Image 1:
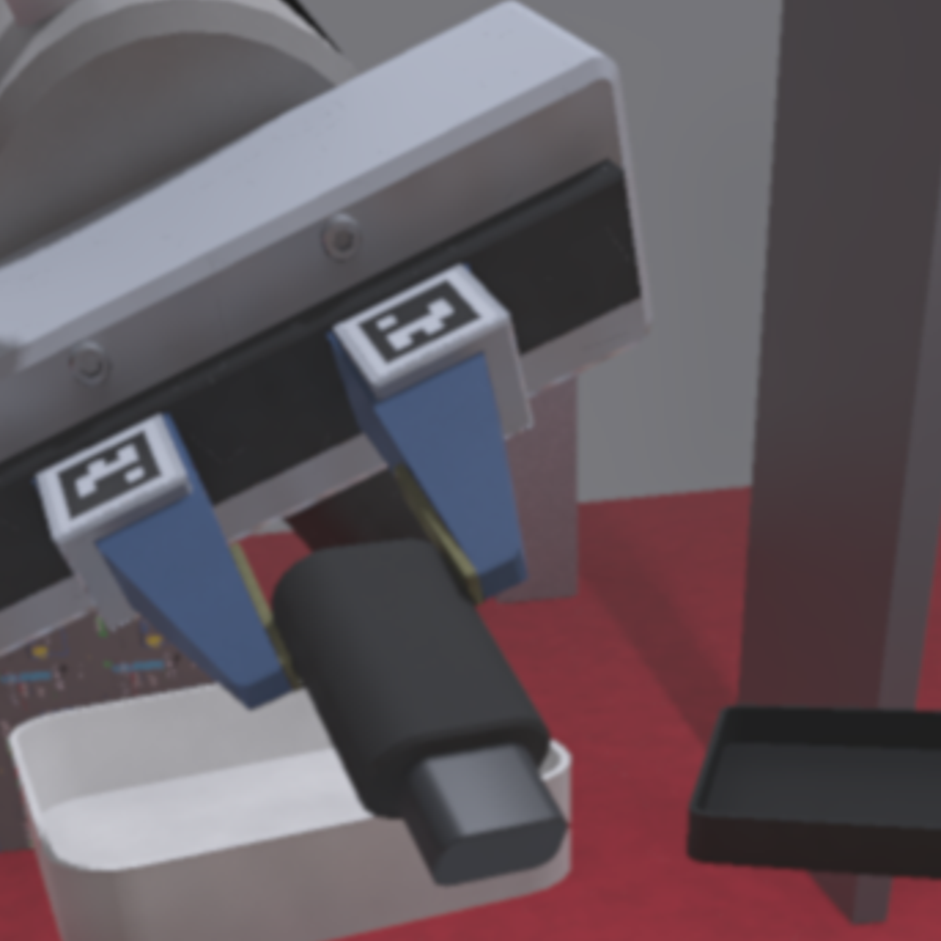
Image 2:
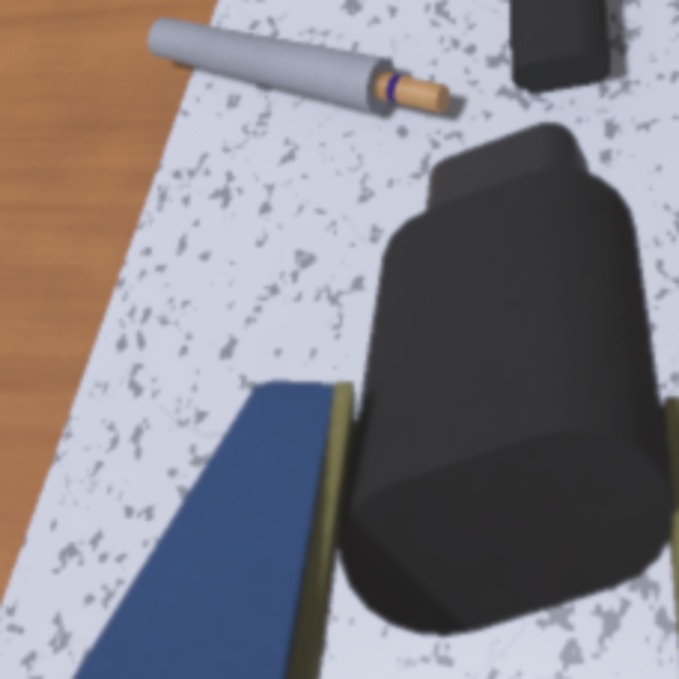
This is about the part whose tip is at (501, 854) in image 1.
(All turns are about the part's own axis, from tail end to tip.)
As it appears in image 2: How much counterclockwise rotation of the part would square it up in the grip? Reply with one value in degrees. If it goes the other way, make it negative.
-25
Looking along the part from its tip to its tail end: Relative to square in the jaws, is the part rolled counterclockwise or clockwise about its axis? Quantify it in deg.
clockwise, 25°
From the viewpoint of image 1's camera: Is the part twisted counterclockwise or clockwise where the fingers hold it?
clockwise
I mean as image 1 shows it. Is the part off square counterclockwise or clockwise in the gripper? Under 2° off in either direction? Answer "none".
clockwise
